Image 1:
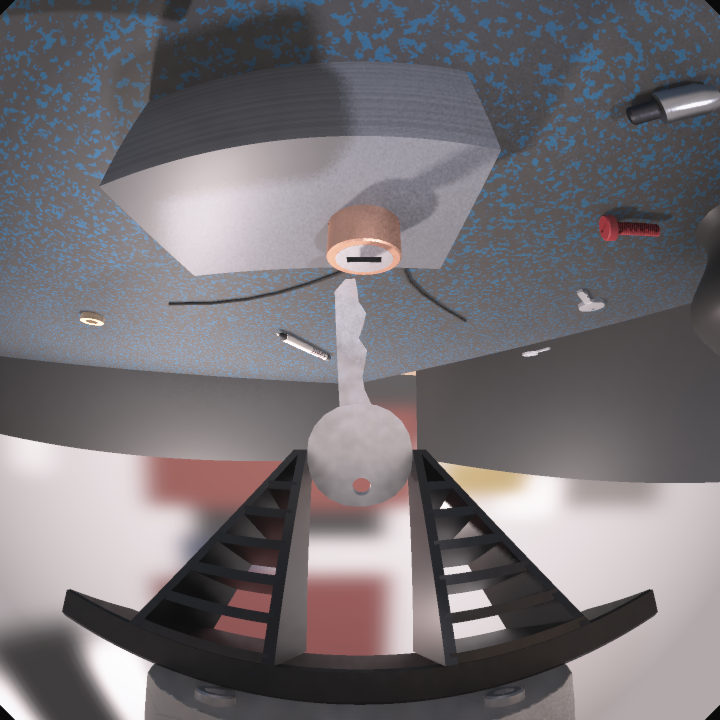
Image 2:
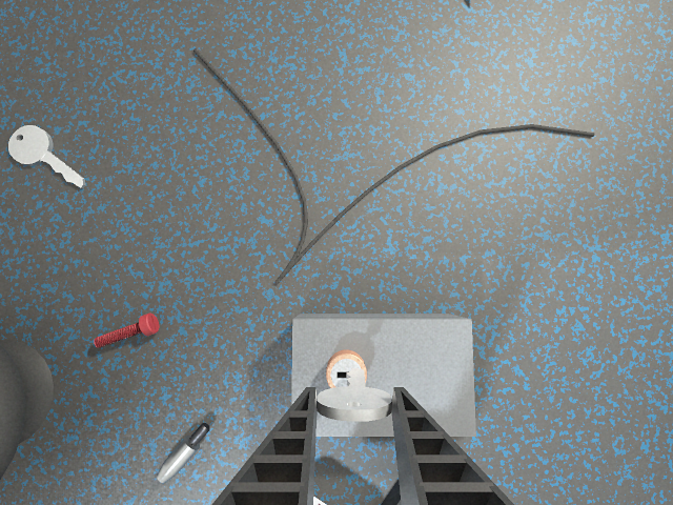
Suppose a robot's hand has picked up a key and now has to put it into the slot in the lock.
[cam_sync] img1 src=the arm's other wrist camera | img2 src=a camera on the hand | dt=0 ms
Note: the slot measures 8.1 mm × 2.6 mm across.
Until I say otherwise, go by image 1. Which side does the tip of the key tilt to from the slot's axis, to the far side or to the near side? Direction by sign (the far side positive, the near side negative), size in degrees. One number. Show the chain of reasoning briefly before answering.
If it were straight, the key would be seen about 65° from end-on
It's seen about 65° from end-on
Its rear end leans 65 - 65 = 0°
Answer: 0

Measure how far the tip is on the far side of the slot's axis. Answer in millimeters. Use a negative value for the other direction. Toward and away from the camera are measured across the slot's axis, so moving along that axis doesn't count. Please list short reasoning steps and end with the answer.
Image 1: tip at (350, 280), slot at (364, 259)
Image 2: tip at (354, 370), slot at (346, 374)
Let g be the gap along the axis, d the offset away from image 1's camera, and s the offset to the right in image 1
s ≈ -3.2 mm
In image 1 it looks 5.0 mm out along the axis: 0.88 g + 0.48 d + 0.01 s = 5.0
In image 2 it looks -1.3 mm out along the axis: 0.24 g - 0.96 d - 0.12 s = -1.3
Solving: g = 4.2 mm, d = 2.8 mm
Answer: +2.8

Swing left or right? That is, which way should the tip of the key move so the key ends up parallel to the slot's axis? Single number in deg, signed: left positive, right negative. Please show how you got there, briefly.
Tip at (350, 280)
50 mm back along its center line: (362, 498)
If it were straight, that would be at (349, 498)
The difference has a component of 12.9 px right
At about 4.56 px/mm, that's 12.9 / 4.56 = 2.8 mm
Its rear end leans asin(2.8 / 50) = 3° that way, so its tip points left
Answer: -3

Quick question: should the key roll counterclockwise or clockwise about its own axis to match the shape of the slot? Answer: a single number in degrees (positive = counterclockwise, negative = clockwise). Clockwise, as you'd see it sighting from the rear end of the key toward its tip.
0

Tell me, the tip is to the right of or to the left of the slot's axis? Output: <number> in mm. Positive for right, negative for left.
-3.2

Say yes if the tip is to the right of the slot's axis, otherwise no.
no
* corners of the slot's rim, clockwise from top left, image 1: (346, 256), (381, 256), (381, 262), (347, 262)
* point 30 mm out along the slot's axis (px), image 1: (364, 388)
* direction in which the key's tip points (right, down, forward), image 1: [-0.06, -0.98, 0.17]
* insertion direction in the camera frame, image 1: [0.00, -0.98, 0.17]
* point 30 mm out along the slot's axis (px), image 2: (349, 396)
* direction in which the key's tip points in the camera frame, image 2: [0.06, 0.10, 0.99]
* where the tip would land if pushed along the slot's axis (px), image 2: (354, 368)
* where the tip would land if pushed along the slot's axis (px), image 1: (350, 264)
